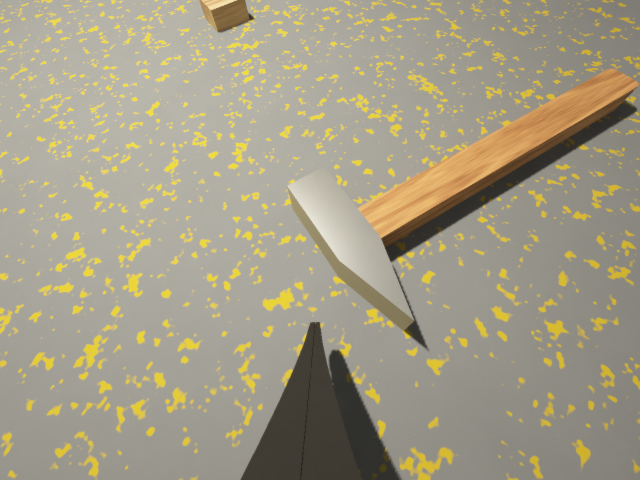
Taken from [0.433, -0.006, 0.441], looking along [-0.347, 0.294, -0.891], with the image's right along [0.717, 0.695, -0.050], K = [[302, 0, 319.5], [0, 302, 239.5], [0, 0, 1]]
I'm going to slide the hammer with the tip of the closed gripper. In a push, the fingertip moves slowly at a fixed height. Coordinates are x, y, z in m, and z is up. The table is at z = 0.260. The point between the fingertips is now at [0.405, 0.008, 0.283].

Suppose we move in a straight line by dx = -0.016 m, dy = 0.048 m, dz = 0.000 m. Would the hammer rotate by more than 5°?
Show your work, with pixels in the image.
The push goes from [315, 328] to [354, 246].
In the image, it goes mostly up.
The center of mass is at [365, 224]. Projected to the push's height, it's at [367, 216].
The push's line passes through the center of mass.
Pushing up, through the center of mass, slides it with almost no turn.
Answer: No

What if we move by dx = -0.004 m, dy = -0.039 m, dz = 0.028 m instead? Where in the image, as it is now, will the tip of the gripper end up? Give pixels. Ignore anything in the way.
[235, 381]

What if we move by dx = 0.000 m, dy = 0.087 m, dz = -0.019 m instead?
[411, 235]

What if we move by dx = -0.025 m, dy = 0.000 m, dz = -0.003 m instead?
[283, 297]

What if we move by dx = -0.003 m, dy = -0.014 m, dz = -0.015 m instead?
[296, 348]

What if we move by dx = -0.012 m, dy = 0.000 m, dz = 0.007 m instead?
[298, 309]
